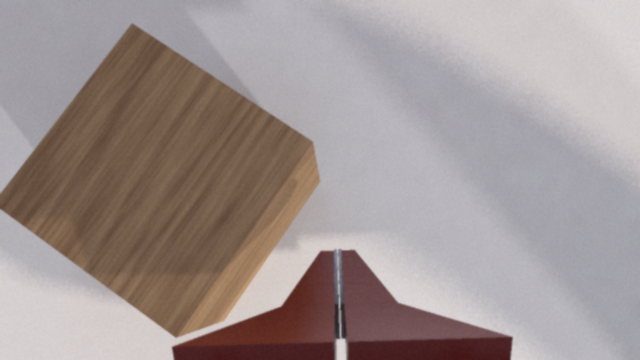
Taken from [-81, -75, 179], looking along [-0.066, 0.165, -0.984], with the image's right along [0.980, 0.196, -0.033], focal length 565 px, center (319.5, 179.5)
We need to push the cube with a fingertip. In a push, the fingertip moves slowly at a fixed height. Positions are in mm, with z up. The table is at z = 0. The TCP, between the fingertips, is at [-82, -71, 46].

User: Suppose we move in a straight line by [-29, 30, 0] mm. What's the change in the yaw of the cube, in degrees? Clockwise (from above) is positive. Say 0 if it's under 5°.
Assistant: -31
